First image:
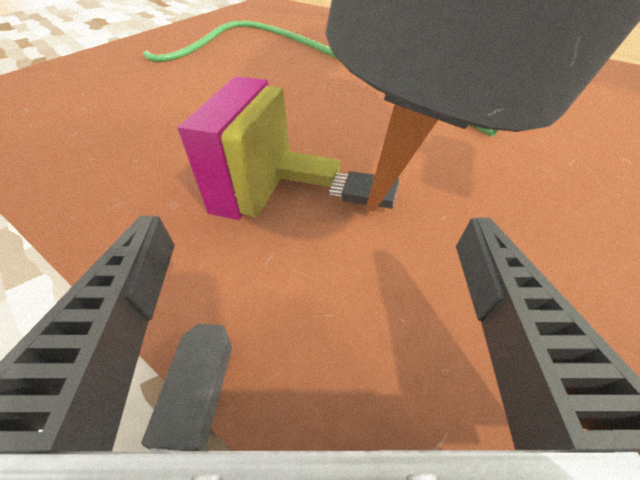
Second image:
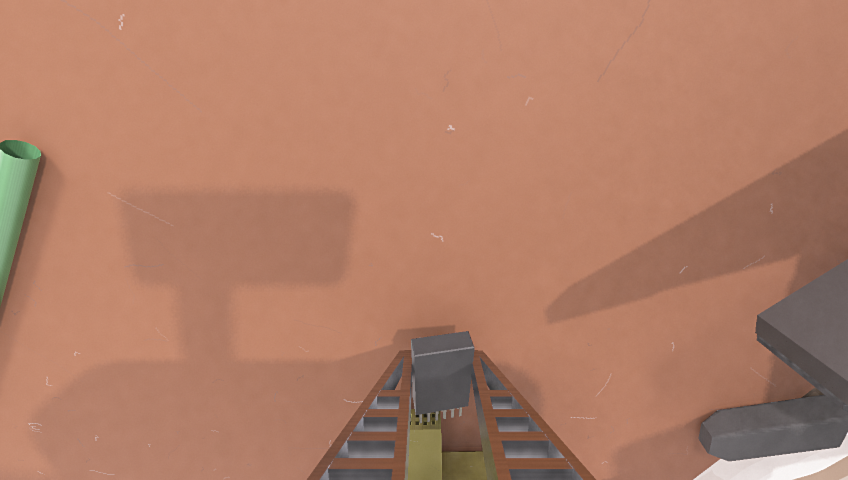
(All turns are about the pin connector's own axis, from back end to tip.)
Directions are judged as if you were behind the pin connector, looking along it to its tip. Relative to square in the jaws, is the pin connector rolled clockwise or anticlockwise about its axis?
anticlockwise
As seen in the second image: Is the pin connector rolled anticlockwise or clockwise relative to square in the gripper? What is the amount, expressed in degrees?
anticlockwise, 10.3°
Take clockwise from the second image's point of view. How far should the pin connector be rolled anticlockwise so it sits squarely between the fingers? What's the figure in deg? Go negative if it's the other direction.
-10.3
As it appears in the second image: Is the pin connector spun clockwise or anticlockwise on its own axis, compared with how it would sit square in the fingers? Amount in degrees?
anticlockwise, 10.3°
